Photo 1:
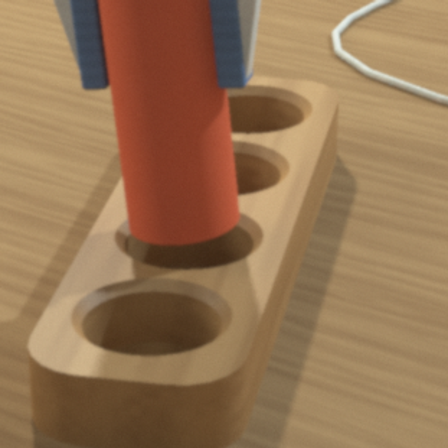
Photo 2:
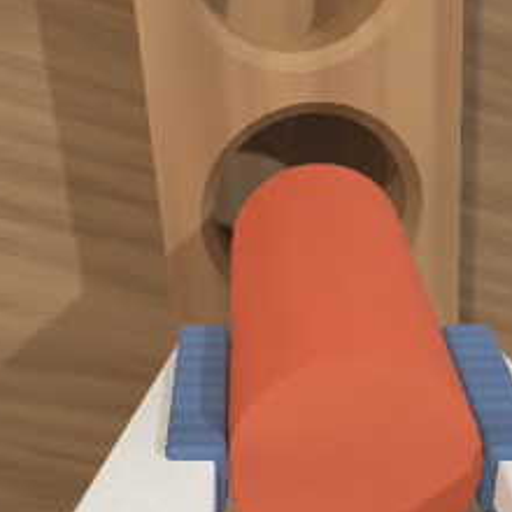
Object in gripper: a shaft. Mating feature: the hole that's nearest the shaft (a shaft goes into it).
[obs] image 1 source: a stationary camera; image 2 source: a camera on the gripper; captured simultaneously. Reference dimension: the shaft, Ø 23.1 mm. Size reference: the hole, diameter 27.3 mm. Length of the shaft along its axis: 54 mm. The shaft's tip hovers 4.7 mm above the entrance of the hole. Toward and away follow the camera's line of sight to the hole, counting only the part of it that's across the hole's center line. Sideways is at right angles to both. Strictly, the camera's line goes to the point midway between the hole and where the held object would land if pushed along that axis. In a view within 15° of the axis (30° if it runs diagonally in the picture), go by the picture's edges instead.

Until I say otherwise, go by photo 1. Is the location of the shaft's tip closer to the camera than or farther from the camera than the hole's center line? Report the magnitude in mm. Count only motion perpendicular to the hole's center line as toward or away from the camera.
closer, 3 mm

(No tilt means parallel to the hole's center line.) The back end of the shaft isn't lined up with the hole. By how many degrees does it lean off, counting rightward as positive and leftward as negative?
-6°

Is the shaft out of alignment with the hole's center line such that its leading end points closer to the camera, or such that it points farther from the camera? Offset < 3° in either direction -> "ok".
ok

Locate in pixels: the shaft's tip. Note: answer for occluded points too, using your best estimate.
[184, 221]

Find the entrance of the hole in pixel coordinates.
[188, 235]

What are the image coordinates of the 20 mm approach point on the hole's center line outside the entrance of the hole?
[188, 147]

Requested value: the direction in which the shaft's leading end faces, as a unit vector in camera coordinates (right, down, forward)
[0.13, 0.88, 0.45]

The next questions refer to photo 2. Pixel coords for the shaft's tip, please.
[316, 245]

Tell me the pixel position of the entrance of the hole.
[312, 213]

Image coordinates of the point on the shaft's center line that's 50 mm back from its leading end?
[350, 443]

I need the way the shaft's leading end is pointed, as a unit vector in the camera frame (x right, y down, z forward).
[0.00, -0.46, 0.89]

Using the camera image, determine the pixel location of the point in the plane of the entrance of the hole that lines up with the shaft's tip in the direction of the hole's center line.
[311, 233]

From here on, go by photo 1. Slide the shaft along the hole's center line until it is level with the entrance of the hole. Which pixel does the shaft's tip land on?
[184, 241]
